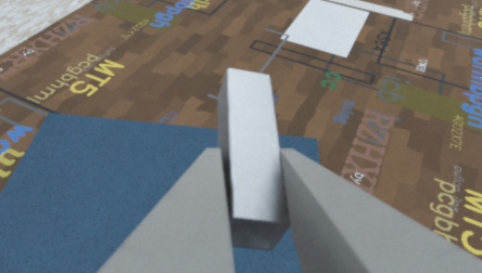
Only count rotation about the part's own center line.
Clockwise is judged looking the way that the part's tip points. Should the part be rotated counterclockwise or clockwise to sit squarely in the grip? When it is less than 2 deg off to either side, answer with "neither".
Counterclockwise
